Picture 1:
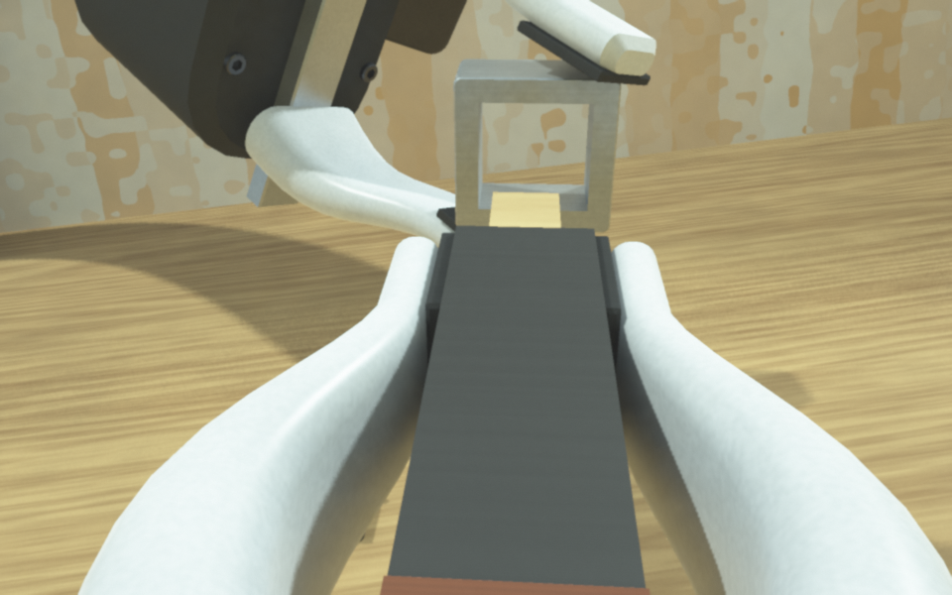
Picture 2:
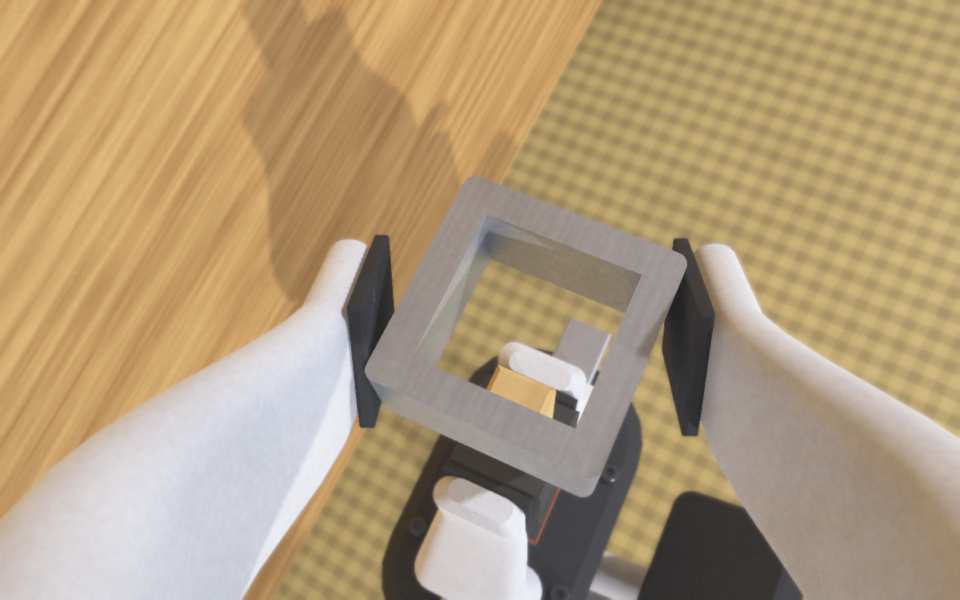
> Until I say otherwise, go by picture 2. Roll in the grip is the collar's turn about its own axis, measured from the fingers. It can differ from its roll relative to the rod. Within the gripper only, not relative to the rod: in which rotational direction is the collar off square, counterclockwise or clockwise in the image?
Clockwise
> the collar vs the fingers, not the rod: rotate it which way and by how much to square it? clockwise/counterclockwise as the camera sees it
counterclockwise, 23°
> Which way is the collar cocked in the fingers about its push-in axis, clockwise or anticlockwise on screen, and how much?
clockwise, 23°
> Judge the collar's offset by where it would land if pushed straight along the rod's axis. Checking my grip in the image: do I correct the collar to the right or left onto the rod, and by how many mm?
Left, 2.1 mm
